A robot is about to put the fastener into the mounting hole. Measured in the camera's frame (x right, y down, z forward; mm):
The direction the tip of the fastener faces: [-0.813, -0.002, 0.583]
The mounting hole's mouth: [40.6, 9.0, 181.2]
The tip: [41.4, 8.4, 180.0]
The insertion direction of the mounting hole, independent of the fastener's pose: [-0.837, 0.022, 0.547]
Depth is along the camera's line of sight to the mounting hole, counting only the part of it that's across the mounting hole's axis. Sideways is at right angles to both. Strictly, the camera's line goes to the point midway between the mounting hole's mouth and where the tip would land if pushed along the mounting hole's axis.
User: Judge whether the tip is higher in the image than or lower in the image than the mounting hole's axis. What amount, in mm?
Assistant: Higher, 0.5 mm
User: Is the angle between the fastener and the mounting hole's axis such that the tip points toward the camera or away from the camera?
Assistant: Away
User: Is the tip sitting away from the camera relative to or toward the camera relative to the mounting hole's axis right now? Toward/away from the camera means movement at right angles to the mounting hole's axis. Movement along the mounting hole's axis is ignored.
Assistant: Toward
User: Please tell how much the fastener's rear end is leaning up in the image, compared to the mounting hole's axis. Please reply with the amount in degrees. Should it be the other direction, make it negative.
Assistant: -2
